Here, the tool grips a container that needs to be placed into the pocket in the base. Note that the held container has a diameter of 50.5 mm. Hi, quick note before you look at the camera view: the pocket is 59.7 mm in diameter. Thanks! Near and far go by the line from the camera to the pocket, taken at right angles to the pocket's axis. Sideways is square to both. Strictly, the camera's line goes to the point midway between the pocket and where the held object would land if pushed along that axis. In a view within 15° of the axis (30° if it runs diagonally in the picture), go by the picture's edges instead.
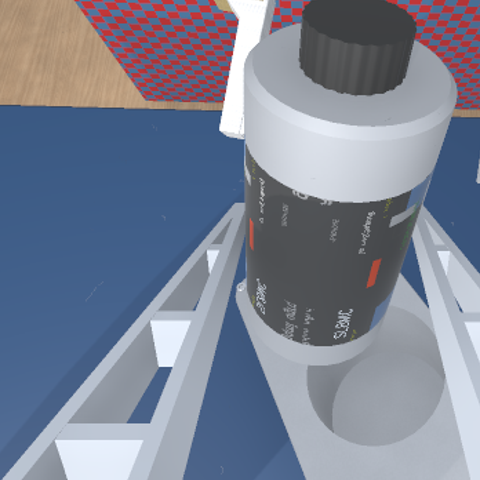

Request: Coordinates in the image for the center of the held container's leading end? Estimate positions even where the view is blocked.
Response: x=316, y=299
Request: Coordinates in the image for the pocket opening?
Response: x=374, y=367
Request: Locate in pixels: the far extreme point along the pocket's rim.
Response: x=348, y=311
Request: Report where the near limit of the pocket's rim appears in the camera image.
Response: x=406, y=437
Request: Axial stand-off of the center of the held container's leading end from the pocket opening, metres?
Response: 0.0524 m
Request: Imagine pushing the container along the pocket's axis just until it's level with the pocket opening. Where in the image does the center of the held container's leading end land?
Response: x=347, y=365
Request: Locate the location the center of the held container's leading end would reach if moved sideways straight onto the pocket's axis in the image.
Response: x=347, y=300
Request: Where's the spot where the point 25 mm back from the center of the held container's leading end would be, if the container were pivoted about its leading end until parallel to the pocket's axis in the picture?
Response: x=297, y=258
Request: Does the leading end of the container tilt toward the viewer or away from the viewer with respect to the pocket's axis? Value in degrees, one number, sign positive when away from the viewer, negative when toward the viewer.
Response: 7
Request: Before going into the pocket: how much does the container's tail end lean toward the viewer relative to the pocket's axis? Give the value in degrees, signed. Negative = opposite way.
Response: 7
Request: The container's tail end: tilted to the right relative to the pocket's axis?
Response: Yes
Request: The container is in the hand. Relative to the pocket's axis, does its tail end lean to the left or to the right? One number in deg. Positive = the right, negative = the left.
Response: 18
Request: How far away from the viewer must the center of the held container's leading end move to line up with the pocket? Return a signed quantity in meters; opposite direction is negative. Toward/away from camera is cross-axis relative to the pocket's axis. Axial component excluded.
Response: -0.0062
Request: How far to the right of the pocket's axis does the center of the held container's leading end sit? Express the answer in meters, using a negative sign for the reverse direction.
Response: -0.0102
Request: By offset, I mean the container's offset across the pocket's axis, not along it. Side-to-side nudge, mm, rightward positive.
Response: 10.2 mm
